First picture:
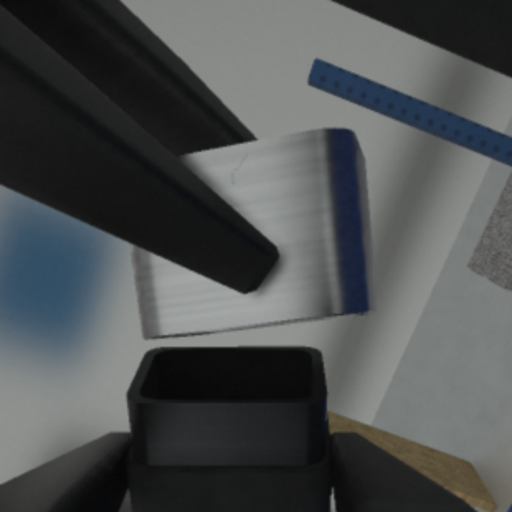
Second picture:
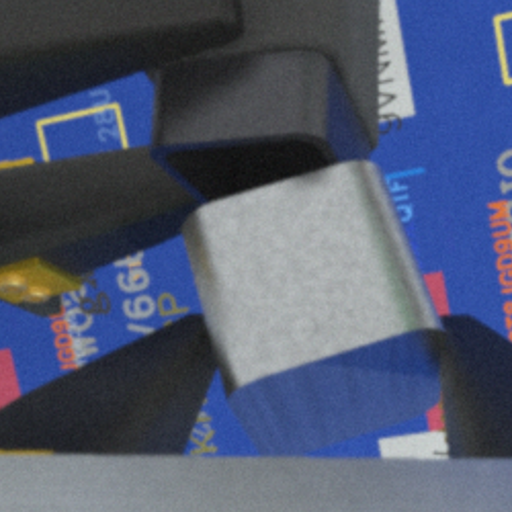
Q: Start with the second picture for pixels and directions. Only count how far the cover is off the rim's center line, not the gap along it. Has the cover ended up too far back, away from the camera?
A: Yes

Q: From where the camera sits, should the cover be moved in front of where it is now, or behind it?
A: in front

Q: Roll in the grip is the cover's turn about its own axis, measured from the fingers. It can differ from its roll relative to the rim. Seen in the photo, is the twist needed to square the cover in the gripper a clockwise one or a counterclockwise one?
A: It's a clockwise twist.

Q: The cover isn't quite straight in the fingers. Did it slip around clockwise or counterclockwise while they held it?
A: It slipped around counterclockwise, 1.7 degrees.

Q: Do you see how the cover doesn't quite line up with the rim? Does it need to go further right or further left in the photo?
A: It needs to go further left.

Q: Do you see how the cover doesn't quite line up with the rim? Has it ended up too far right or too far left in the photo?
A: It's ended up too far right.

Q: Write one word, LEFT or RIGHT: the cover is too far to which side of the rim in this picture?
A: RIGHT

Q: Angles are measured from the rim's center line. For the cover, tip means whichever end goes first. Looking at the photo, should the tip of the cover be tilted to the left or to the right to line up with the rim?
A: To the right.

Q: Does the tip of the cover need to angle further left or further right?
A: Further right

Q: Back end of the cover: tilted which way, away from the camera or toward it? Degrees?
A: Toward the camera, 12.9°

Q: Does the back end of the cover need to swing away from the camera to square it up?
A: Yes

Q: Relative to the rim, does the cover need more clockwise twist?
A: No.

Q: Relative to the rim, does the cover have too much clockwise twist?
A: Yes.
